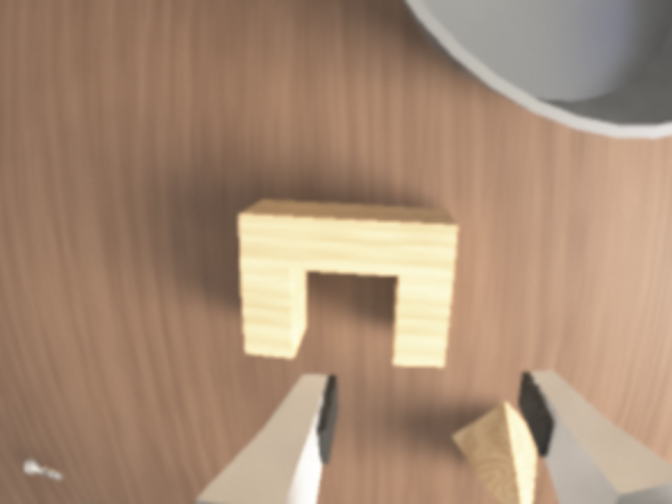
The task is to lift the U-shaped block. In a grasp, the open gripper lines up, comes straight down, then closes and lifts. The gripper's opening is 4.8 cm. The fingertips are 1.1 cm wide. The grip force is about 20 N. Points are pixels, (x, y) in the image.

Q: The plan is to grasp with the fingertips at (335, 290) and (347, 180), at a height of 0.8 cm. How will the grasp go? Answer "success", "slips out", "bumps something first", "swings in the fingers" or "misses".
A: success
